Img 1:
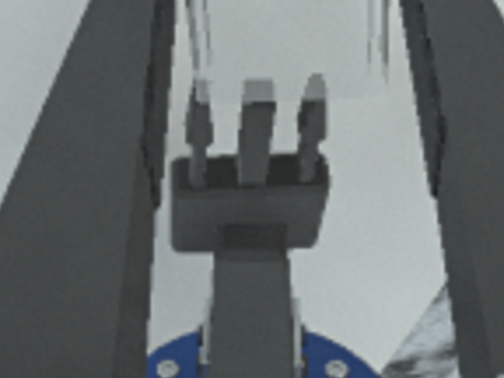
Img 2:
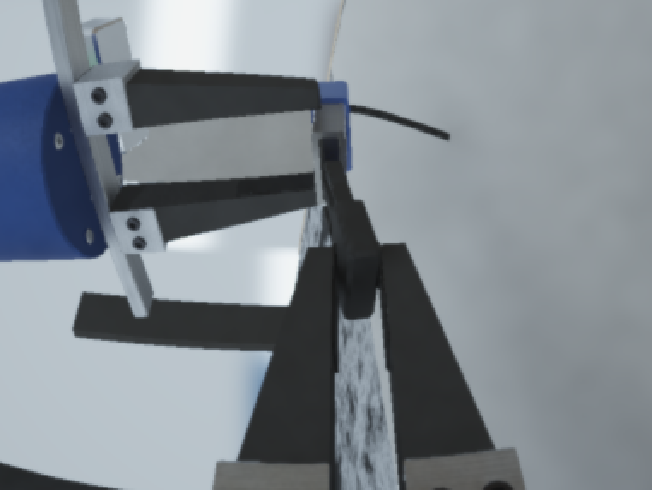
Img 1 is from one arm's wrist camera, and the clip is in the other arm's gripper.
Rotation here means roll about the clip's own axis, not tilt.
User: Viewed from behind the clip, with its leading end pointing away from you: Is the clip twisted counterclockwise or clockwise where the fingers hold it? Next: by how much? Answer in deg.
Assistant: Clockwise, 6°
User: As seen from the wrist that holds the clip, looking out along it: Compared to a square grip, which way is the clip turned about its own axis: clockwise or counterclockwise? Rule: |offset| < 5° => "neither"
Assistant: Clockwise
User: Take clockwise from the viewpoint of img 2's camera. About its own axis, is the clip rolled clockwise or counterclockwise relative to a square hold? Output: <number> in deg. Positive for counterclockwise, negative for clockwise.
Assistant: -6
